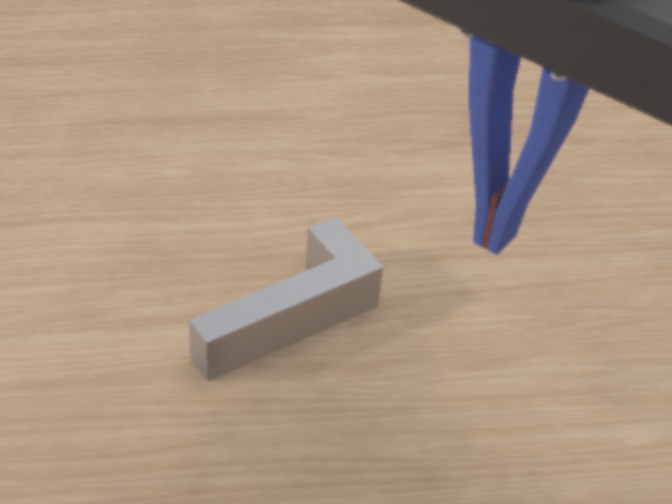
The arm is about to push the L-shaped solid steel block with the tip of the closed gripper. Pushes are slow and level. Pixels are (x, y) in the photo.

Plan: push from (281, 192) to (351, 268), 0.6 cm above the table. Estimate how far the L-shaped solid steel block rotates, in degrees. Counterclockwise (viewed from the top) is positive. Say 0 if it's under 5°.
-20
